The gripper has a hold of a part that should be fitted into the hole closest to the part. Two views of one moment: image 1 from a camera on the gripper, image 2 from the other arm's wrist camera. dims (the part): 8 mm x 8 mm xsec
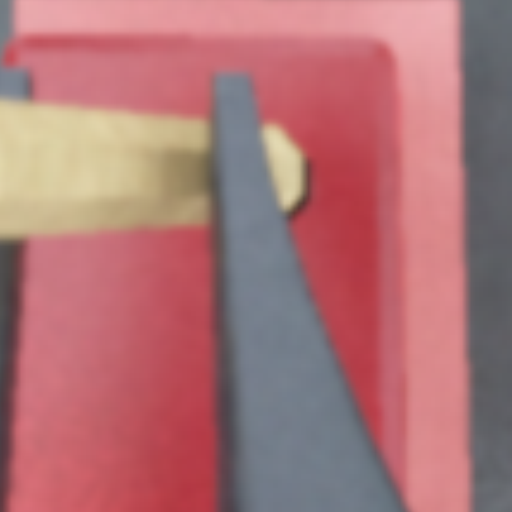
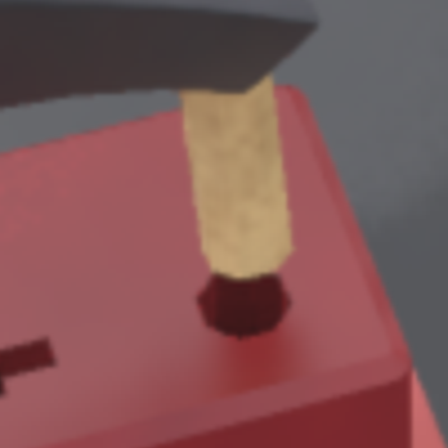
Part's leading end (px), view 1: (259, 172)
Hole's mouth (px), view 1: (266, 180)
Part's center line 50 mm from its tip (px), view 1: (11, 168)
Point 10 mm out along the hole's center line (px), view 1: (256, 183)
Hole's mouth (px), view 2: (243, 301)
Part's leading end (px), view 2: (247, 249)
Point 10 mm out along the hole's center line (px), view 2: (237, 236)
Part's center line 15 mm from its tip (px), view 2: (230, 121)
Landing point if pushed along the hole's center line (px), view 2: (252, 298)
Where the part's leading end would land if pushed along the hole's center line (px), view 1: (267, 171)
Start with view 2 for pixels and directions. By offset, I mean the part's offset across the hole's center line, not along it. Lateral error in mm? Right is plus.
1 mm
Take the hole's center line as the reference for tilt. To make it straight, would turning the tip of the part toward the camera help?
No
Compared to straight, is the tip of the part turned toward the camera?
Yes
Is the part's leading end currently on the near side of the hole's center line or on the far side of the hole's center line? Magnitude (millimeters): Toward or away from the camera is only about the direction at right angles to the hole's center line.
0 mm
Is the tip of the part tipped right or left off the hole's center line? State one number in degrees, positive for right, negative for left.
+2
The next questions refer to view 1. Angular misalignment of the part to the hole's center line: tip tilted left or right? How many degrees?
Right, 13°
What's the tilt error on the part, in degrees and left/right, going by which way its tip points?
13° right
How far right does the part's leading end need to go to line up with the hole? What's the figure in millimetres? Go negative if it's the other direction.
0
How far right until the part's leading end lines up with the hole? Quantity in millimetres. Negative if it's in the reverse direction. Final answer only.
0
